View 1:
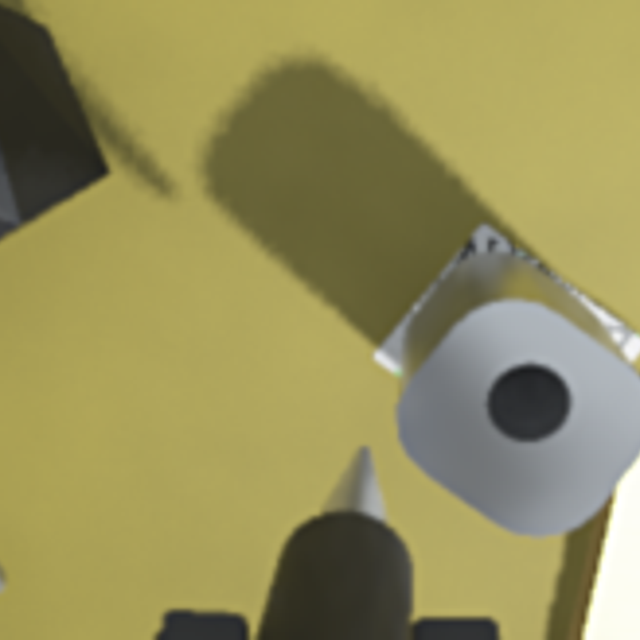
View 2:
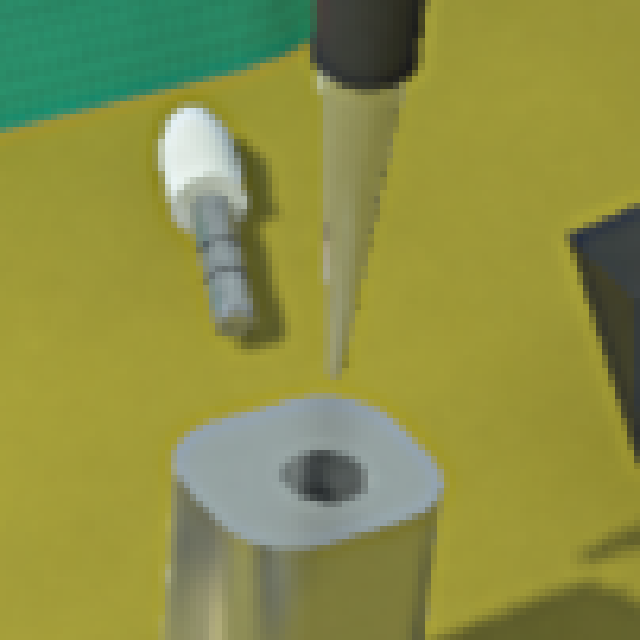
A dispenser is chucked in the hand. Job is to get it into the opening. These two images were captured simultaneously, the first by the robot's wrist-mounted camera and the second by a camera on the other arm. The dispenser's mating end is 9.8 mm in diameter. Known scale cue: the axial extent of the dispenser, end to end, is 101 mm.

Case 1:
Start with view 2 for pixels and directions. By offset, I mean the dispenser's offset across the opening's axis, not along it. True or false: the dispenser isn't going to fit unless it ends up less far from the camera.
True
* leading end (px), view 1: (363, 452)
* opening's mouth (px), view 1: (529, 403)
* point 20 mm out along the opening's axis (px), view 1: (542, 445)
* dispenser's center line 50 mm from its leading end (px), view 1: (341, 596)
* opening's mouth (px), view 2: (325, 476)
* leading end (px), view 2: (334, 374)
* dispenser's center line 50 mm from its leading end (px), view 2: (370, 5)
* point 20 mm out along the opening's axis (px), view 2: (340, 332)
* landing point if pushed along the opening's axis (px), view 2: (334, 375)
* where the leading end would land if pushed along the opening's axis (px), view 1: (363, 452)
